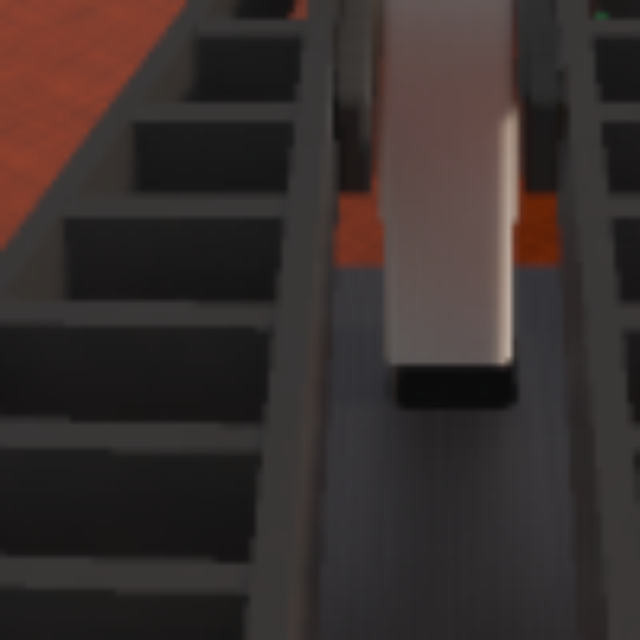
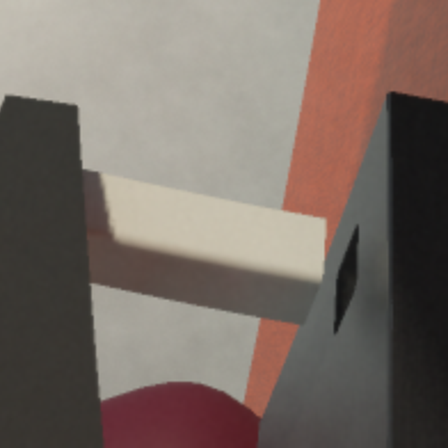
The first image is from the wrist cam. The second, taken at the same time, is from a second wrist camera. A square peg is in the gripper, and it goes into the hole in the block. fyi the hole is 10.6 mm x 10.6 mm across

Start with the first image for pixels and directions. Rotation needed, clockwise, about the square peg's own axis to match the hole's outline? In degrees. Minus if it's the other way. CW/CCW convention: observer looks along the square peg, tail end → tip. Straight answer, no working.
0

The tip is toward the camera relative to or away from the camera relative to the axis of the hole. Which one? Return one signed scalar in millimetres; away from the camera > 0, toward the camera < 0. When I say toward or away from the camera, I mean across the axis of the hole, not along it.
0.7

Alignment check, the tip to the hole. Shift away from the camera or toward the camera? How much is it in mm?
Toward, 0.7 mm

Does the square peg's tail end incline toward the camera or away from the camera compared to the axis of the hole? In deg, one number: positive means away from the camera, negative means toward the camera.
0

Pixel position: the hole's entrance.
(453, 367)

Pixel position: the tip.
(447, 326)

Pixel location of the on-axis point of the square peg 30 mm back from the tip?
(447, 17)

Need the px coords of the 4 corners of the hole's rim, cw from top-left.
(392, 328), (514, 328), (517, 408), (389, 408)

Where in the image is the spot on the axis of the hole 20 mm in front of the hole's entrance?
(453, 172)

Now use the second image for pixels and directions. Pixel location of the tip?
(314, 272)

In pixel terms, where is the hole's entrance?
(346, 279)

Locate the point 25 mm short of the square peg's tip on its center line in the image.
(110, 231)

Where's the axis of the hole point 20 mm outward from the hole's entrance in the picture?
(183, 248)

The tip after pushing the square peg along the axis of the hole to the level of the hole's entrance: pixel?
(345, 277)

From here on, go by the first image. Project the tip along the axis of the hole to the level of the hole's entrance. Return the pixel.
(447, 362)
